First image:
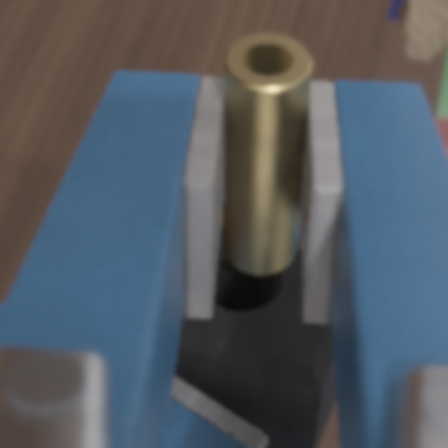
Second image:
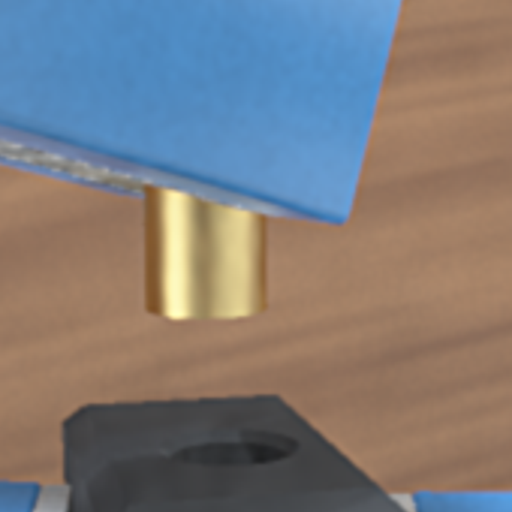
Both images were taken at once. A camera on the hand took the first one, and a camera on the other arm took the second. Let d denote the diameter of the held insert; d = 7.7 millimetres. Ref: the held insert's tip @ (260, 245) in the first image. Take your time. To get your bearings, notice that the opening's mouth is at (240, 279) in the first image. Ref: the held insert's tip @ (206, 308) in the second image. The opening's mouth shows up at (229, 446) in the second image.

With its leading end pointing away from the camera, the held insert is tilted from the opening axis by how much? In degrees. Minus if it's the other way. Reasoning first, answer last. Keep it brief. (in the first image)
If it were straight, the held insert would be seen about 39° from end-on
It's seen about 39° from end-on
Its back end leans 39 - 39 = 0°
Answer: 0
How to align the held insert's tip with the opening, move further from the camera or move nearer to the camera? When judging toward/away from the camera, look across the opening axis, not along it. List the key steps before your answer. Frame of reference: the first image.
The first image: leading end at (260, 245), opening at (240, 279)
The second image: leading end at (206, 308), opening at (229, 446)
Let g be the gap along the axis, d the offset away from the first image's camera, and s the offset to the right in the first image
s ≈ 2.0 mm
In the first image it looks 3.6 mm out along the axis: 0.6 g + 0.8 d - 0.01 s = 3.6
In the second image it looks 8.7 mm out along the axis: 0.97 g + 0.13 d - 0.22 s = 8.7
Solving: g = 9.8 mm, d = -2.8 mm
Answer: further
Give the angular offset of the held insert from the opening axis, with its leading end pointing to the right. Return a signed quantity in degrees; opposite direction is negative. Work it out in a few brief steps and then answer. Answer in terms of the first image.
Leading end at (260, 245)
20 mm back along its center line: (266, 106)
If it were straight, that would be at (266, 106)
The difference has a component of 0.0 px to the left
At about 11.11 px/mm, that's 0.0 / 11.11 = 0.0 mm
Its back end leans asin(0.0 / 20) = 0° that way
Answer: 0
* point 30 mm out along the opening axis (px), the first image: (244, 83)
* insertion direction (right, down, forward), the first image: [-0.04, 0.77, 0.63]
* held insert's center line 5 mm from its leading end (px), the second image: (205, 229)
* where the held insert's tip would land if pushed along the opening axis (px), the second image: (208, 459)
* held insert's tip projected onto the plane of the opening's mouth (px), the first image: (258, 300)
